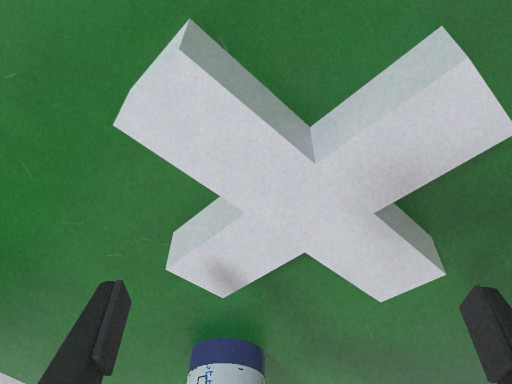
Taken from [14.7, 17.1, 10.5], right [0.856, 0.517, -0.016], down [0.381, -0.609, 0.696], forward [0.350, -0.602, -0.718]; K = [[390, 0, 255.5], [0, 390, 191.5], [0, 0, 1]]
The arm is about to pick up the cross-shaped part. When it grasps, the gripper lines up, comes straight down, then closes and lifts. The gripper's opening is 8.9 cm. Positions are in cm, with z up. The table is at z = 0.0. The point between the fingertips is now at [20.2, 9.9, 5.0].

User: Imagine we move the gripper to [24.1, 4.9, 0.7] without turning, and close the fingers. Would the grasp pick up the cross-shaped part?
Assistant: No.

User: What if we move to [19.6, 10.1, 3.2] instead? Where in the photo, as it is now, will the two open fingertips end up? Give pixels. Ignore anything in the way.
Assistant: [126, 225] and [435, 229]

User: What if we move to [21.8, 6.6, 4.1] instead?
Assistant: [148, 324] and [406, 328]
